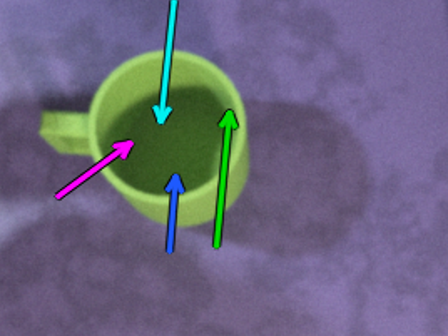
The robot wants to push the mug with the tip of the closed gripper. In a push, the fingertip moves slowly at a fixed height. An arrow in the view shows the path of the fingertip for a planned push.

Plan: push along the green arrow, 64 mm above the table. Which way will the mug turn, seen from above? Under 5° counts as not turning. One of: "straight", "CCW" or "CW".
CCW
